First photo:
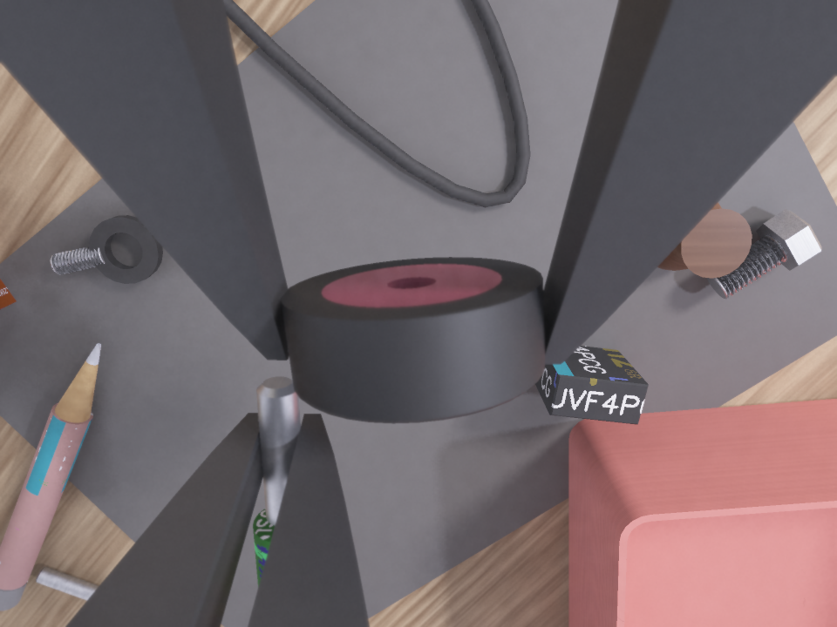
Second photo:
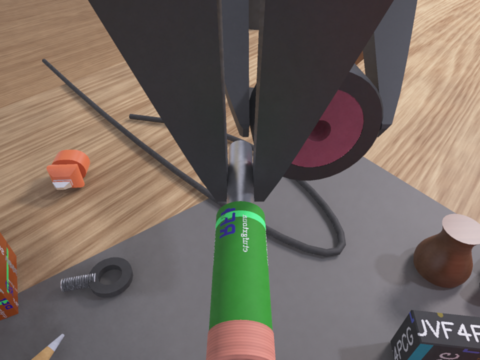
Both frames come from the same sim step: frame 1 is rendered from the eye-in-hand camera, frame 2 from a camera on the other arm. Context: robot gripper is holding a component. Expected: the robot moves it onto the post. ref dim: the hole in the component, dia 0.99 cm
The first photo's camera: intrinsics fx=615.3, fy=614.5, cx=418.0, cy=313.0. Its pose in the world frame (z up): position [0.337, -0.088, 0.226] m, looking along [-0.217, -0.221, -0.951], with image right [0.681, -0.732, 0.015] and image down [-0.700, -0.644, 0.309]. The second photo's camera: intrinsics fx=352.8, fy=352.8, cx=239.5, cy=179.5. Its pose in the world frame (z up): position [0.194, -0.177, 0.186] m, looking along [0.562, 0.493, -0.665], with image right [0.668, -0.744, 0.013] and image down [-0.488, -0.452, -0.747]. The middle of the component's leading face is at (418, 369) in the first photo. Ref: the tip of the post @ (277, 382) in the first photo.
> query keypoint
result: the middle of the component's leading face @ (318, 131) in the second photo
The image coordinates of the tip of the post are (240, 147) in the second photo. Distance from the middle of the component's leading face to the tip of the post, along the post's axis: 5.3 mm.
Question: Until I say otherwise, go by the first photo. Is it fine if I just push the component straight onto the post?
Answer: No. Swing the component's back end 5° right and 4° to the near side, pivoting on its leading end. Move the component 29.8 mm left and 7.4 mm to the far side. Then push it straight on.
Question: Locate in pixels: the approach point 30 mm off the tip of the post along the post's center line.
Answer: (268, 246)
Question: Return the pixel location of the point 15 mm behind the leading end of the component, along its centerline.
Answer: (412, 299)
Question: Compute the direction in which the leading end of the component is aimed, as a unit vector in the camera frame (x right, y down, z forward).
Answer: [0.08, 0.96, 0.27]
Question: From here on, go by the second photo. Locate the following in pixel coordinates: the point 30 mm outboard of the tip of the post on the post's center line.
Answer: (240, 106)
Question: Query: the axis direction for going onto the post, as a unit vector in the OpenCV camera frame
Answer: [0.00, 0.68, -0.73]
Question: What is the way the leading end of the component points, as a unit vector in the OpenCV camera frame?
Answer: [0.09, 0.63, -0.77]
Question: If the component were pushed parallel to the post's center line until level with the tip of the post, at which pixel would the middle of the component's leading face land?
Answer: (320, 139)
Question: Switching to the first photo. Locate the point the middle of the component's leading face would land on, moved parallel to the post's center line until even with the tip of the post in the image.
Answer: (418, 392)
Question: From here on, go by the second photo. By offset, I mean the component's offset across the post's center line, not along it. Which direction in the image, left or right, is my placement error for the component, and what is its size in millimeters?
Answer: Right, 30.7 mm
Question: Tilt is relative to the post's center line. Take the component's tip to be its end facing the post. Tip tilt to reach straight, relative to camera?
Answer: 2° away from the camera.
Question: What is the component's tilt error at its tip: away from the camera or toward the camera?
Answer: The tip is off by 2° toward the camera.
